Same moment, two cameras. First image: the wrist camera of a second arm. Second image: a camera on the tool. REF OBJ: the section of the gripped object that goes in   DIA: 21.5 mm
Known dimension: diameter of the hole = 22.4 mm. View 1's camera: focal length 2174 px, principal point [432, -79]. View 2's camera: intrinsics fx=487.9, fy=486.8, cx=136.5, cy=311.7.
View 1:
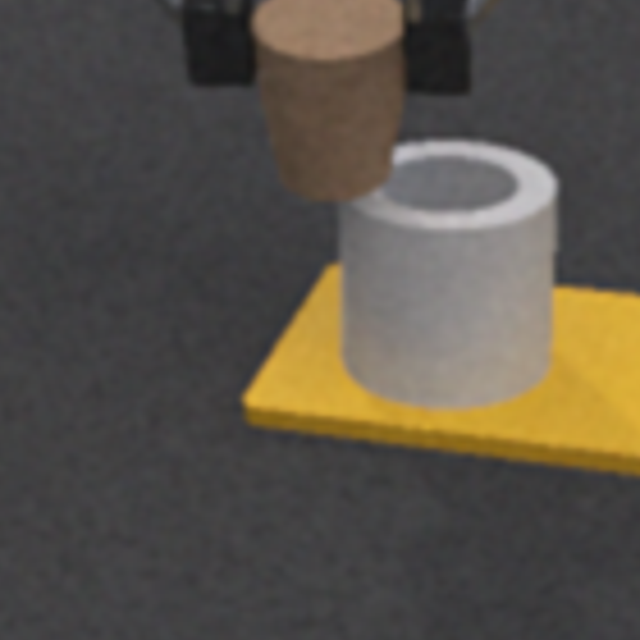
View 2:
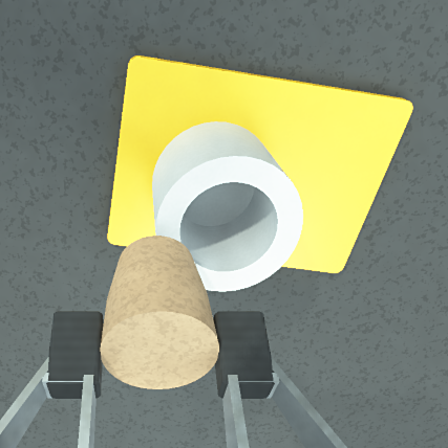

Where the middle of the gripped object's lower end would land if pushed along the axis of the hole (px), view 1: [335, 197]
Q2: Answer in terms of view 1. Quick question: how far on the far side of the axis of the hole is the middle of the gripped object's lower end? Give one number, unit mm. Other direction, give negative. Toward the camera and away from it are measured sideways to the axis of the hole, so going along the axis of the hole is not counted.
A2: -5.3
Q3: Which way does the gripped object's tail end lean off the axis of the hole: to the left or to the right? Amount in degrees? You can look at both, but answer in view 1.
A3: 1 degree left
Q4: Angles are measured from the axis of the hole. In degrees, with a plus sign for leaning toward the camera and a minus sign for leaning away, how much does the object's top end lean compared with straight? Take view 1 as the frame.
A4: +10°
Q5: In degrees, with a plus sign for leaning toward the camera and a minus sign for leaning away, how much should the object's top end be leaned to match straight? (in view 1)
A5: -10°
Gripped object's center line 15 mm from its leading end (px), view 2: [157, 311]
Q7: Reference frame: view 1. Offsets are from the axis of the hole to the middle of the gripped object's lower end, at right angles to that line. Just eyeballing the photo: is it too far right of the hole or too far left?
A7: It's too far left.
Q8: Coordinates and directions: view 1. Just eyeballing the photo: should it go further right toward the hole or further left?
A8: It should go further right.
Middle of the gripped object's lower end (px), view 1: [335, 170]
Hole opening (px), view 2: [228, 229]
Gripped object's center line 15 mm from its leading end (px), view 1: [332, 86]
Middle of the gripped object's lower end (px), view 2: [155, 266]
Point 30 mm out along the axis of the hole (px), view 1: [449, 1]
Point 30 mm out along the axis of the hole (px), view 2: [254, 300]
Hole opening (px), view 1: [447, 183]
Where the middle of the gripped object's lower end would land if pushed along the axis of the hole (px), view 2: [155, 256]
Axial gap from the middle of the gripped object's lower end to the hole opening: 4.6 mm
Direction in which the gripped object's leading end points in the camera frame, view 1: [0.01, 0.89, 0.45]
